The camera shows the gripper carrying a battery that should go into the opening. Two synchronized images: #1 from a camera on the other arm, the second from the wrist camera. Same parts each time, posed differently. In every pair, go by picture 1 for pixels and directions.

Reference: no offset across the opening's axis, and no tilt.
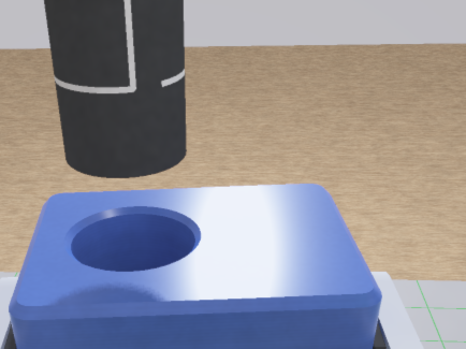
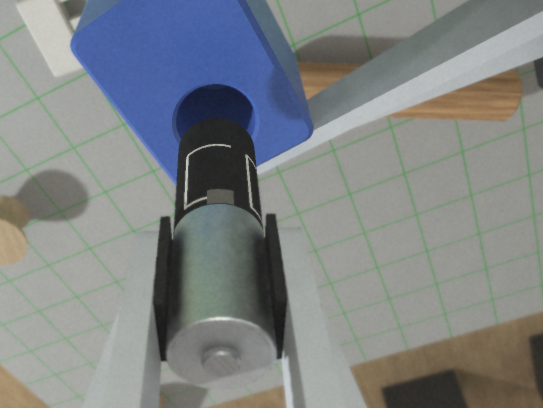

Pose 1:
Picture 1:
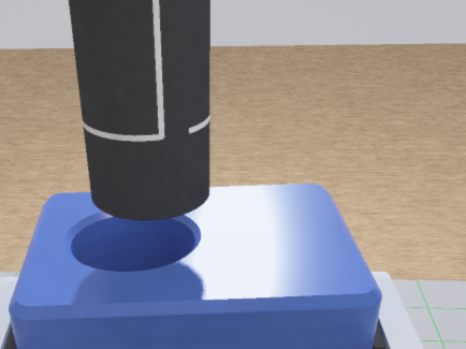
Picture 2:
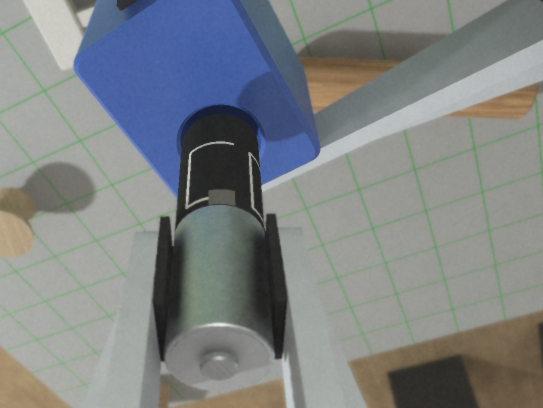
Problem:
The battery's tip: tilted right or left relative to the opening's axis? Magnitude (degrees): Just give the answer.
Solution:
0°
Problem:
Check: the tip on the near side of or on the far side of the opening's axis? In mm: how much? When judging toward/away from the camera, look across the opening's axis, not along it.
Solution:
1.6 mm to the near side
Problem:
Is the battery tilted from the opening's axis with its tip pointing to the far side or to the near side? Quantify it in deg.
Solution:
0°
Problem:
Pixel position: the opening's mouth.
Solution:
[132, 236]
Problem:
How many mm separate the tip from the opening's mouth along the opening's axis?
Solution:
6.1 mm

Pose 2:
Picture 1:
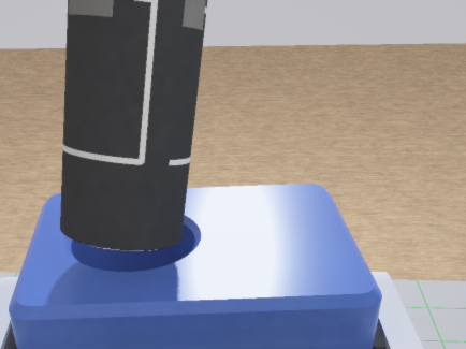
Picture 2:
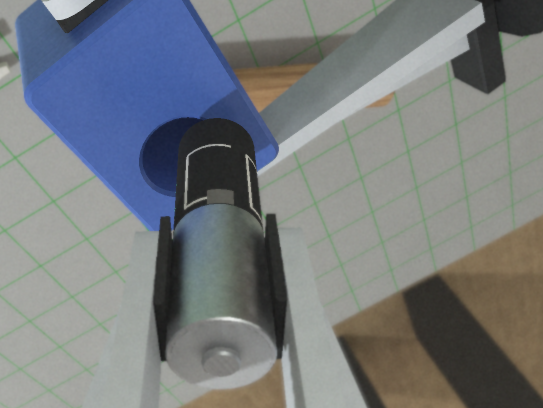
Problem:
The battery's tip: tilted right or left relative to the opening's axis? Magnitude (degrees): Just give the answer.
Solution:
9° left
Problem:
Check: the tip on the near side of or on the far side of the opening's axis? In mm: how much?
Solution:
5.8 mm to the near side
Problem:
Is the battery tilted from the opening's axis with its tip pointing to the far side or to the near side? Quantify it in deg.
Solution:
13° to the near side
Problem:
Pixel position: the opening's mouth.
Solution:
[132, 236]
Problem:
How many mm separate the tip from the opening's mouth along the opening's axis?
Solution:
3.3 mm

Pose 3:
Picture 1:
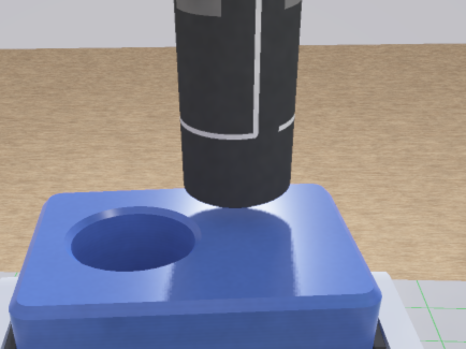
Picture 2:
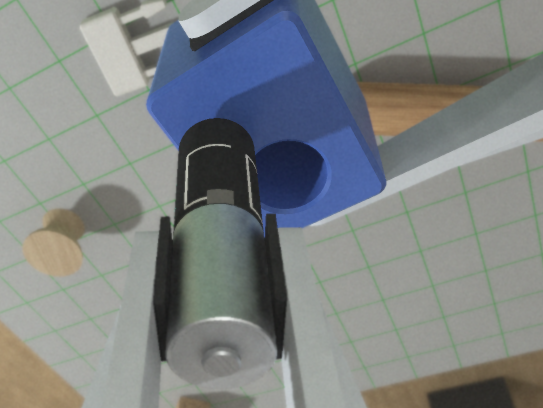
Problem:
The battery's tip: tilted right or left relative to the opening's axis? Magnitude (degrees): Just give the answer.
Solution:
2° right
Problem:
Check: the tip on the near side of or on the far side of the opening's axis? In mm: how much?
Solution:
7.8 mm to the far side
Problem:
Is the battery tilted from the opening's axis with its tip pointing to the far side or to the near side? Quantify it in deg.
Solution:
4° to the far side
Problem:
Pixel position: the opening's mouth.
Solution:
[132, 236]
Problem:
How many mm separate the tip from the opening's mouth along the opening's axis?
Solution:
3.4 mm

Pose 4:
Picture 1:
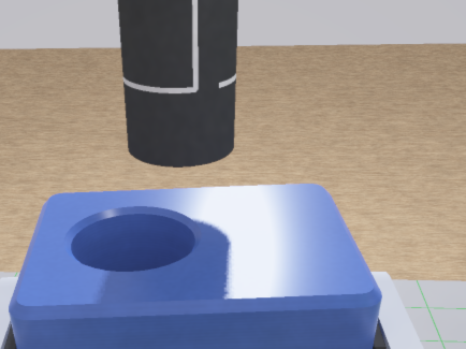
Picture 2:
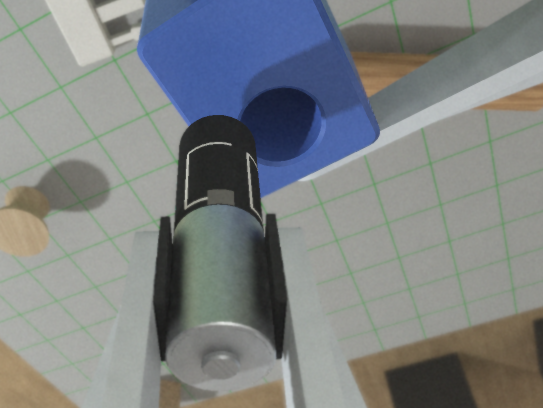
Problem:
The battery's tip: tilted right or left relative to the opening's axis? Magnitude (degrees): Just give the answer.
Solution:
0°
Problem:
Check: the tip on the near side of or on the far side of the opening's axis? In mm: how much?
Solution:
10.4 mm to the far side
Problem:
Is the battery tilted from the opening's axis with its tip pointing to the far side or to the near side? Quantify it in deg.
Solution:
0°
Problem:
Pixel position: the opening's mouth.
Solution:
[132, 236]
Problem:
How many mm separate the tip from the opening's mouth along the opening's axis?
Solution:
7.3 mm

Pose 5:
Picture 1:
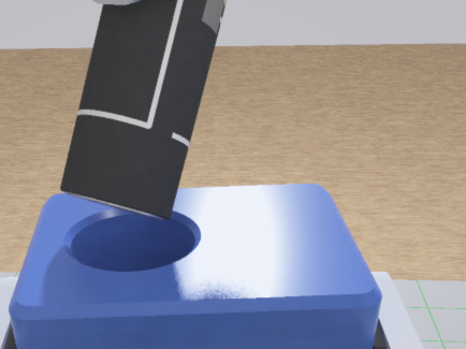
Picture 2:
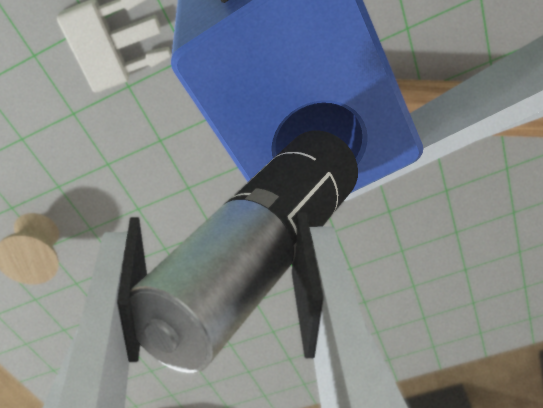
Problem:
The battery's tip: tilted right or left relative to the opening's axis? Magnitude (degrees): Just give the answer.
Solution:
19° left
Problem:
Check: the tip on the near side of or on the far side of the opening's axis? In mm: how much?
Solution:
1.2 mm to the far side
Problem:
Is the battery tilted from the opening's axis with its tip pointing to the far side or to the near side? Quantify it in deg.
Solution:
26° to the near side
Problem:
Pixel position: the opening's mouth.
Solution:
[132, 236]
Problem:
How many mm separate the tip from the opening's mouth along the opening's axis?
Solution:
3.7 mm
